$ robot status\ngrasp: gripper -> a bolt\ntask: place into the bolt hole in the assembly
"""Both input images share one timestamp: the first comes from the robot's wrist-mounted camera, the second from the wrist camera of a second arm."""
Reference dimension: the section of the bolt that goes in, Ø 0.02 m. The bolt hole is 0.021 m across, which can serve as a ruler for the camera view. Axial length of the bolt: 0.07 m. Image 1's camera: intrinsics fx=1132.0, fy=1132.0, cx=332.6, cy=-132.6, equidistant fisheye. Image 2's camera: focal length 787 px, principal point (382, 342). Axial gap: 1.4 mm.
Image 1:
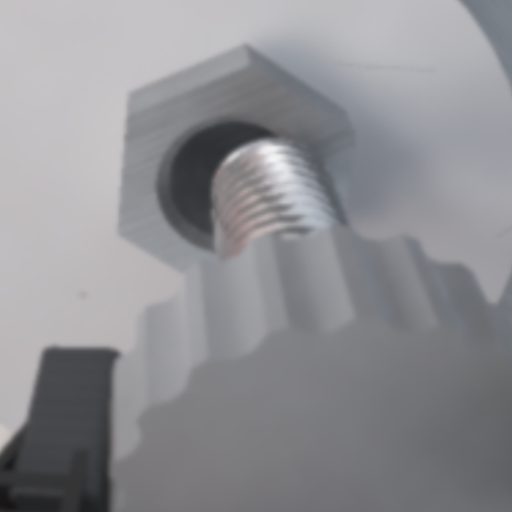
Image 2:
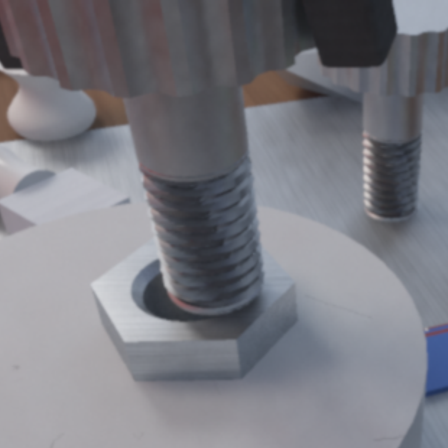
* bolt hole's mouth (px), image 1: (235, 186)
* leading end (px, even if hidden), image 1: (272, 191)
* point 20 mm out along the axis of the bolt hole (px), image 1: (243, 247)
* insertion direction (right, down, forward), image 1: [-0.14, -0.17, 0.98]
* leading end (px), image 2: (216, 284)
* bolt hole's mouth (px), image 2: (193, 283)
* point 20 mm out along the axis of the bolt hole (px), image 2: (178, 198)
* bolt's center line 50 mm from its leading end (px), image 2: (174, 40)
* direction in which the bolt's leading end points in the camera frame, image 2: [-0.01, 0.72, 0.69]
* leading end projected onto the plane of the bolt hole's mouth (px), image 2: (217, 290)
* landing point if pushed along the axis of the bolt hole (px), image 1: (271, 187)
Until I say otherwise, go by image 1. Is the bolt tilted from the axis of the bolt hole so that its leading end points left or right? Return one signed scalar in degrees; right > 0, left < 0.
-0.3
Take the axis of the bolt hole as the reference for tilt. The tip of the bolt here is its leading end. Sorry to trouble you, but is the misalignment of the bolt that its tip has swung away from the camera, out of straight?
No
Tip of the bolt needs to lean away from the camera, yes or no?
Yes
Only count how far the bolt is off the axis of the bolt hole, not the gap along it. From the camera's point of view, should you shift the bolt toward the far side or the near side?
The near side
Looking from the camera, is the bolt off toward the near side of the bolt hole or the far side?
Far side
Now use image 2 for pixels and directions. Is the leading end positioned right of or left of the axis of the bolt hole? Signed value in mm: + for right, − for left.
4.5
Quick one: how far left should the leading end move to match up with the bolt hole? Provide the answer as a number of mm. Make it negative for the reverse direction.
4.5
